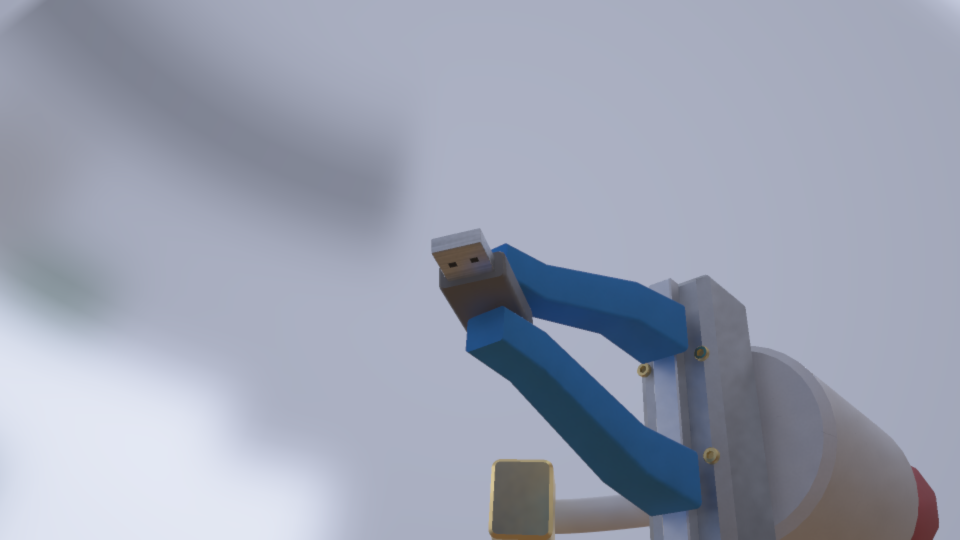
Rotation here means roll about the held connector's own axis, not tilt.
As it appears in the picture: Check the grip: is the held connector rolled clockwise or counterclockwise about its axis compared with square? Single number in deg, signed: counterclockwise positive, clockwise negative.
+7
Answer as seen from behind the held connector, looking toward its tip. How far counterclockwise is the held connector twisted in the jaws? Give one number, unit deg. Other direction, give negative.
-7
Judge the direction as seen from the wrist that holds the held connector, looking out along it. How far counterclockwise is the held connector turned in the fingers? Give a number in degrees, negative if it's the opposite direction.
-7
